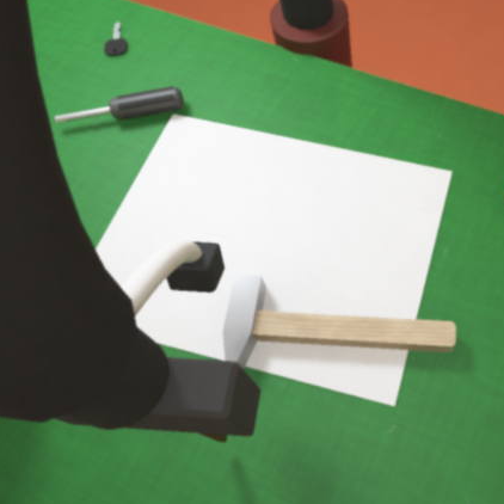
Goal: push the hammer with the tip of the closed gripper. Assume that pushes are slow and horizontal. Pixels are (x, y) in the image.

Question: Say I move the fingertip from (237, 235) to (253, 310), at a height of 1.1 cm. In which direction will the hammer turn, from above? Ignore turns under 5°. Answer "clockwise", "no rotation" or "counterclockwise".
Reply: no rotation
